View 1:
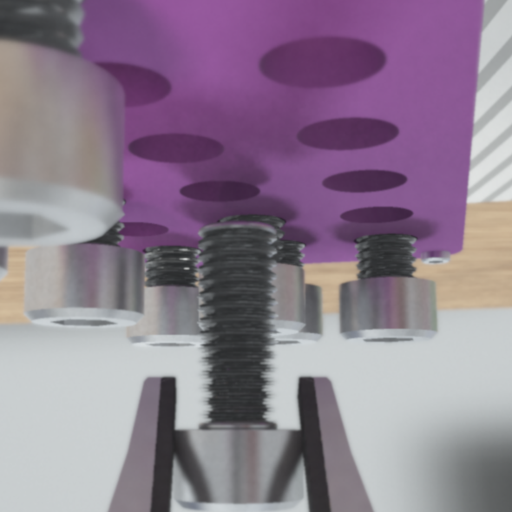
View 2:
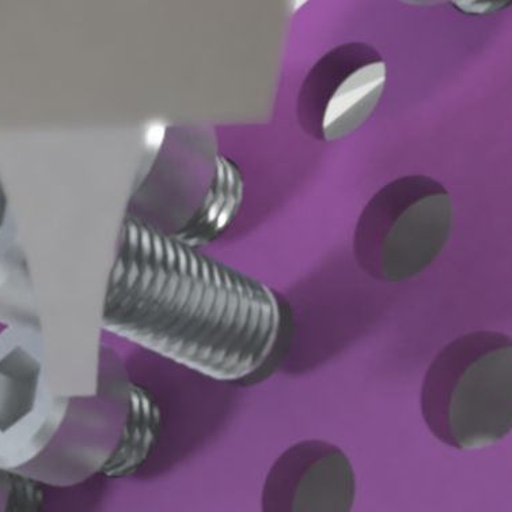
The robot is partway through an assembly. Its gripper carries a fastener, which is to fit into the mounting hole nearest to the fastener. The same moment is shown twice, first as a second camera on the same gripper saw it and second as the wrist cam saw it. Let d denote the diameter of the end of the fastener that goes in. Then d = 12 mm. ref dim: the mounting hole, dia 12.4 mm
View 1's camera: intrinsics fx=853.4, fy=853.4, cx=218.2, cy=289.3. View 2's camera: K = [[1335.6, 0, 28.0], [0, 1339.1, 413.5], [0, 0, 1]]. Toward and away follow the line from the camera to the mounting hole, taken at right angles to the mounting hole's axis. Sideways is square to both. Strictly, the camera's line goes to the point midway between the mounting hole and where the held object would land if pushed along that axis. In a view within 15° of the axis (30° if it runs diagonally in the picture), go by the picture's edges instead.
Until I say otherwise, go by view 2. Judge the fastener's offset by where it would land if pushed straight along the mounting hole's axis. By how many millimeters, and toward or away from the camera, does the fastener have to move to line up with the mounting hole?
4.0 mm away from the camera.

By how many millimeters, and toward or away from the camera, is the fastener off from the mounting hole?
4.0 mm toward the camera.
